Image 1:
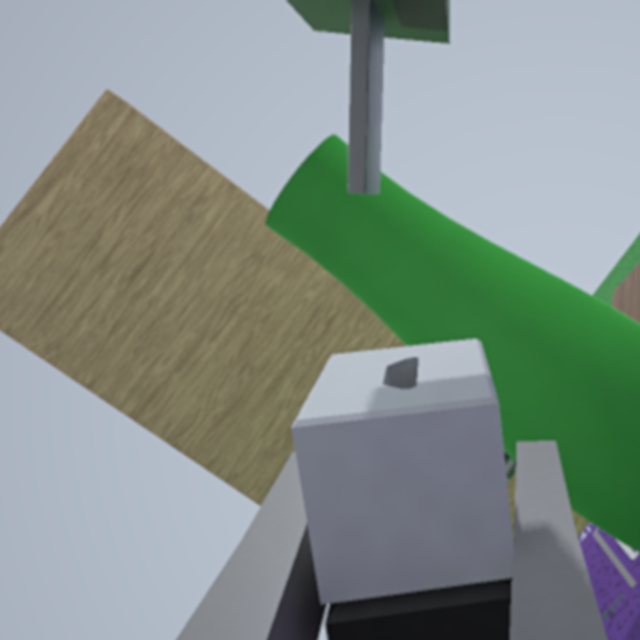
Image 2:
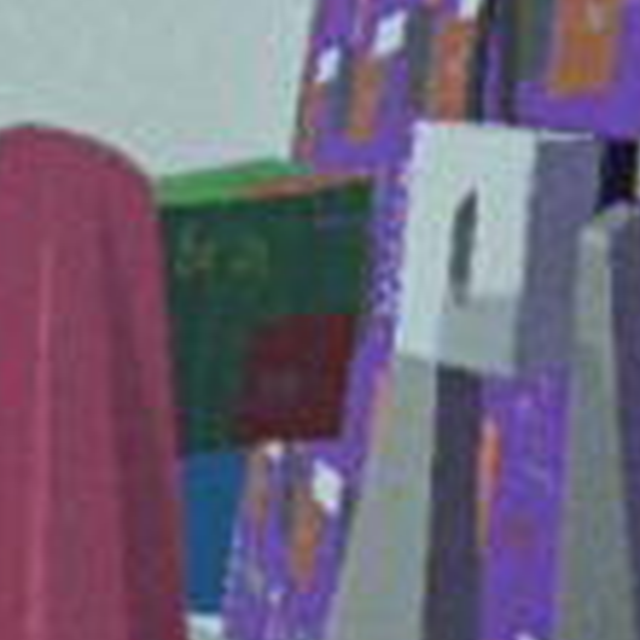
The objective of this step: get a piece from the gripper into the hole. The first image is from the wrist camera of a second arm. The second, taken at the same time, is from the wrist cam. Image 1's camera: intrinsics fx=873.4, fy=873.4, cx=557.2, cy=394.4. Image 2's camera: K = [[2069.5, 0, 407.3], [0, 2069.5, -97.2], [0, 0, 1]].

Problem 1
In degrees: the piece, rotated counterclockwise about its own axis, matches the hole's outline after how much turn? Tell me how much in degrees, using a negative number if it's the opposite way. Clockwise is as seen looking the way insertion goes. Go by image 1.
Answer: 2
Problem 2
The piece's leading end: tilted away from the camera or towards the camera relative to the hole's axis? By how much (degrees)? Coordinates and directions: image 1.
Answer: Towards, 1 deg
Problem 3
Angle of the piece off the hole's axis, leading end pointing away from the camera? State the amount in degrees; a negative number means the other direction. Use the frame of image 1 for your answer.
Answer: -1
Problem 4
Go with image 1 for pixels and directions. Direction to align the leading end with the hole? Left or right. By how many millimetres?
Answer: Right, 1 mm
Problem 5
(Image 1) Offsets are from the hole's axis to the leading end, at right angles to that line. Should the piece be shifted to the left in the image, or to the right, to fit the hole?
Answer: It should be shifted to the right.
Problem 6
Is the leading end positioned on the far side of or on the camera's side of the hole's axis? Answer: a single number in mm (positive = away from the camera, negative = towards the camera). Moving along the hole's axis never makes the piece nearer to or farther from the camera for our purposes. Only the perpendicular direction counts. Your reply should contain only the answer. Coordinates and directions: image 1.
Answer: -3
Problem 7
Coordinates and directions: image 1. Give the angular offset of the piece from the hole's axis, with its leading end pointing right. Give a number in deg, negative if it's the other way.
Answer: -9
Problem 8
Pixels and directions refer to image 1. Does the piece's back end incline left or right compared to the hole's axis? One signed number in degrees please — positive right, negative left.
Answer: 9
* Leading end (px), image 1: [363, 193]
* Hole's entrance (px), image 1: [401, 372]
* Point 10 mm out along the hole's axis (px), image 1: [384, 250]
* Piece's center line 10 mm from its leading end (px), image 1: [366, 50]
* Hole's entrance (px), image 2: [461, 247]
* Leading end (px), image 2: [367, 287]
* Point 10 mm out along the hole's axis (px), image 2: [405, 251]
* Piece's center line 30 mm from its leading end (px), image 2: [205, 309]
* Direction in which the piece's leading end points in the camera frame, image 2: [0.42, 0.11, 0.90]
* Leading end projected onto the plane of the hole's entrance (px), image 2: [451, 279]
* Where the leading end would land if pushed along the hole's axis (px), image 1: [389, 383]
